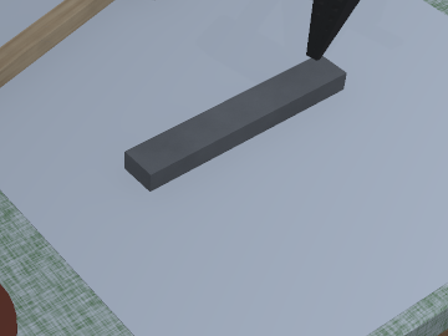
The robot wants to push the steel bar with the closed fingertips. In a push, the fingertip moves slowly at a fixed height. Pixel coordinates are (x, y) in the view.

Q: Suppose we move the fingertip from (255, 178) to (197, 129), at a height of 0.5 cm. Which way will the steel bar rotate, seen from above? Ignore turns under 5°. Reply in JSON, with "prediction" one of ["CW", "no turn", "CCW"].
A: {"prediction": "CW"}
